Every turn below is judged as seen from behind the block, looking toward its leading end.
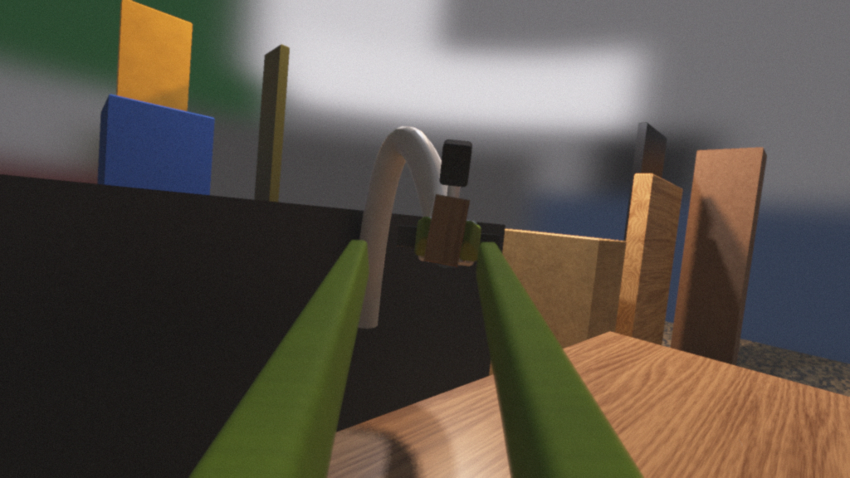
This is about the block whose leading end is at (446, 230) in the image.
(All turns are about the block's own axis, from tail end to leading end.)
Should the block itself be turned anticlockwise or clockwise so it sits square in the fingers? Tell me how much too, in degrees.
clockwise, 5°
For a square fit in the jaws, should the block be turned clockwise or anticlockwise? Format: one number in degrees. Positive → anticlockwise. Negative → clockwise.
-5
